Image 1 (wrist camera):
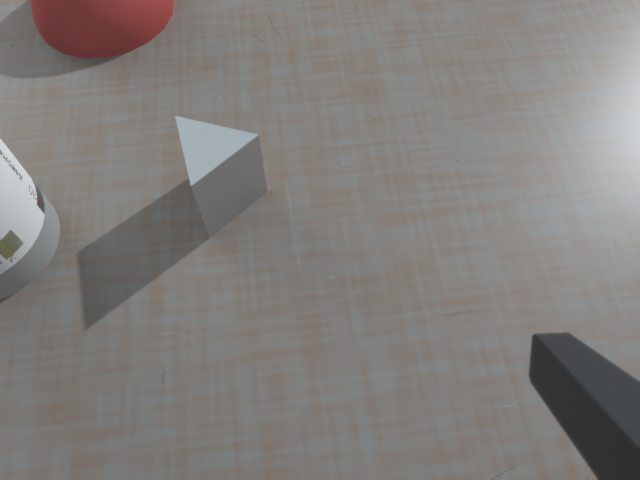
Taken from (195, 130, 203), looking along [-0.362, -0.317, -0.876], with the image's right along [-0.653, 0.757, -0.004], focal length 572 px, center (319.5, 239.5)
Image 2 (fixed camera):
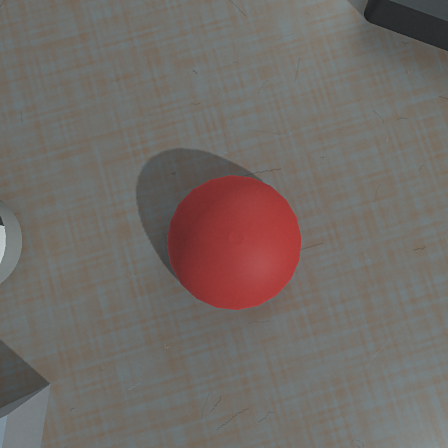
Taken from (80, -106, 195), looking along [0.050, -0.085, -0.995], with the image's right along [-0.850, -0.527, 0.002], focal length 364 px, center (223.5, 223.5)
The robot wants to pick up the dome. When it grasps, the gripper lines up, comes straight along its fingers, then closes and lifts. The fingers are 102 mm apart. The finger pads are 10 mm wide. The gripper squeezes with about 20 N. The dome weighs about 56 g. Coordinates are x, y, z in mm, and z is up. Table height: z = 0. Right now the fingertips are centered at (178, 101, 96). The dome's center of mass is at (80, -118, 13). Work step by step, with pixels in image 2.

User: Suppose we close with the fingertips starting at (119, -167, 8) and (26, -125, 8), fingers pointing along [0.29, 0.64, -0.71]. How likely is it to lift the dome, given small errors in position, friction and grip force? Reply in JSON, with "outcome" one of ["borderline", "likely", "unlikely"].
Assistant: Open fingertips: (221, 123) and (333, 284)
Their height above the table: 8 mm
Way in: clear.
The fingers overlap it by 8 mm from their tips.
They only catch its edge, so the first finger pushes it aside.
Answer: {"outcome": "unlikely"}
